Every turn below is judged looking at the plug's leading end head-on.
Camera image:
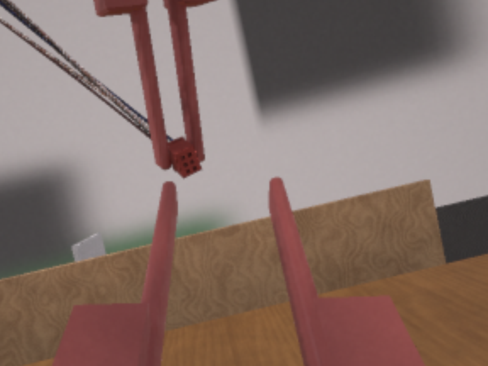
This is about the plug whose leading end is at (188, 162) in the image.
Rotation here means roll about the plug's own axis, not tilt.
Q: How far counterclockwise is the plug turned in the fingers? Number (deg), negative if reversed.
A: +13.8
